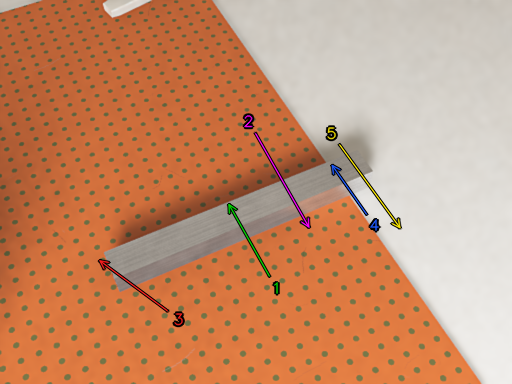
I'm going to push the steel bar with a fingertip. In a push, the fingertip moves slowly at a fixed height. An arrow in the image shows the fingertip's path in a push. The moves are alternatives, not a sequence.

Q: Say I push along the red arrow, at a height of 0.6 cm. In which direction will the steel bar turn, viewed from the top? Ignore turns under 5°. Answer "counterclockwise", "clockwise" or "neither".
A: clockwise

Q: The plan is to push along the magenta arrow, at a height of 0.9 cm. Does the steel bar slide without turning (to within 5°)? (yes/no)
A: no

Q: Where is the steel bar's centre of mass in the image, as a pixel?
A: (244, 217)

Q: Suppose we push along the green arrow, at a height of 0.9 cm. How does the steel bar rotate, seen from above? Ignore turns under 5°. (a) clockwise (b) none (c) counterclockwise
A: a

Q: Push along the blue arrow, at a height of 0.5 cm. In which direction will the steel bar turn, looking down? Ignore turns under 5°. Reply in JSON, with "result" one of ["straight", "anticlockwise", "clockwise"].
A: {"result": "anticlockwise"}
